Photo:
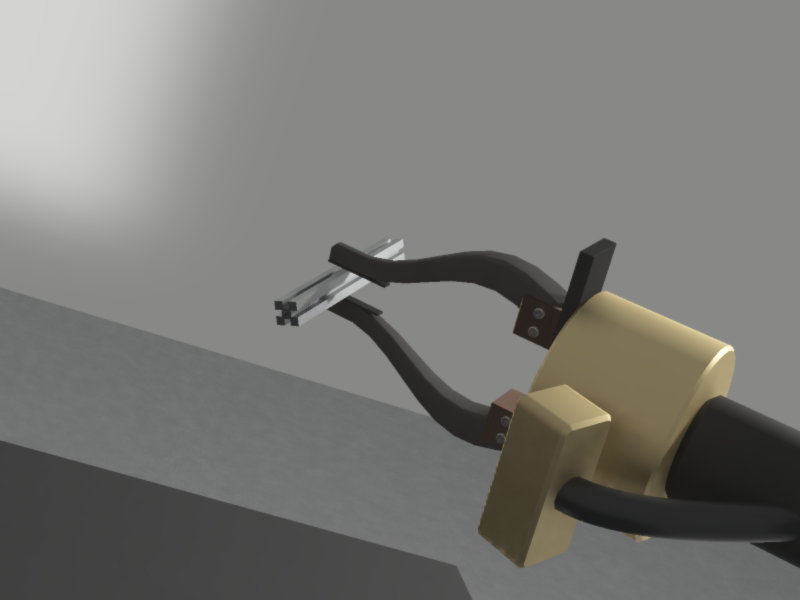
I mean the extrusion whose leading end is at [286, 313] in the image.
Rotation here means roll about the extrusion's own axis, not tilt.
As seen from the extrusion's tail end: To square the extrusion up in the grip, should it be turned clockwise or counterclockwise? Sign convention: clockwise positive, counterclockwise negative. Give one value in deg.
-20
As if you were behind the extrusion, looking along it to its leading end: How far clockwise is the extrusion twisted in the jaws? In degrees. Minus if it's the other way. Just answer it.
20
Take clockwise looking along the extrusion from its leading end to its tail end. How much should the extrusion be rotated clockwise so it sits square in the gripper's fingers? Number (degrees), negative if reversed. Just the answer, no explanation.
20
